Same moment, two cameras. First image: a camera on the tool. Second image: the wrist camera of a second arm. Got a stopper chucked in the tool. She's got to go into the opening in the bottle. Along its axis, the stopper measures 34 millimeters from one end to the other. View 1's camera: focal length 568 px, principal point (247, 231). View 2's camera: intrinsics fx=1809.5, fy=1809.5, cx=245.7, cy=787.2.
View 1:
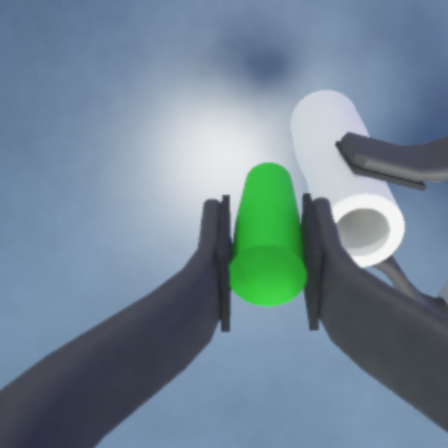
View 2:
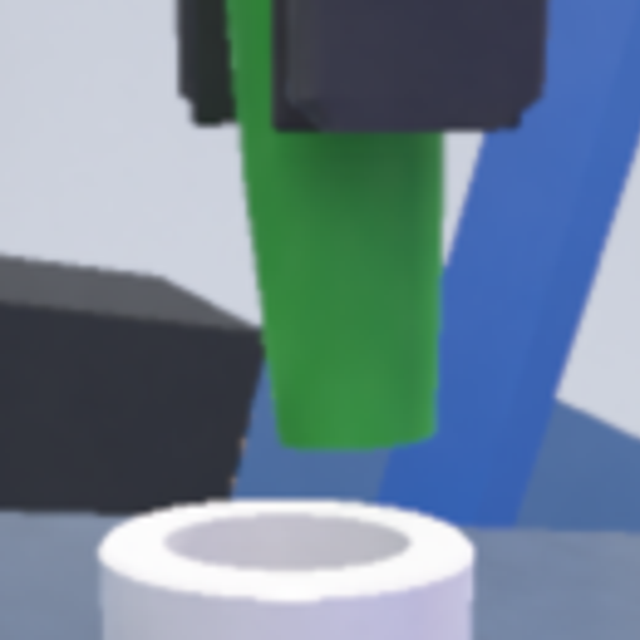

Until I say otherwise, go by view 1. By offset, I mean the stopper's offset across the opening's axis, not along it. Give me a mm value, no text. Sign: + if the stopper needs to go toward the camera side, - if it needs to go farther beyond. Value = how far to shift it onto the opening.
-19.4

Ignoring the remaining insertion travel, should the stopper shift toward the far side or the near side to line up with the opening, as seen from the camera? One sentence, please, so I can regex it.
It should shift toward the far side.

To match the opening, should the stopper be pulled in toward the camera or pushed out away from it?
Pushed out

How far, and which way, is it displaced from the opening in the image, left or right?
18.8 mm left

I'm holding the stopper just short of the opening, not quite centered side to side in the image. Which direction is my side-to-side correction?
Rightward.

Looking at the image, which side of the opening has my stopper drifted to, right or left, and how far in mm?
Left, 18.8 mm

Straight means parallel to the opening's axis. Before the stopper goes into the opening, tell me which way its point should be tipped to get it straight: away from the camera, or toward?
Away

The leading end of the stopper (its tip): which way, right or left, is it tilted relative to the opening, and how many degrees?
Right, 3°
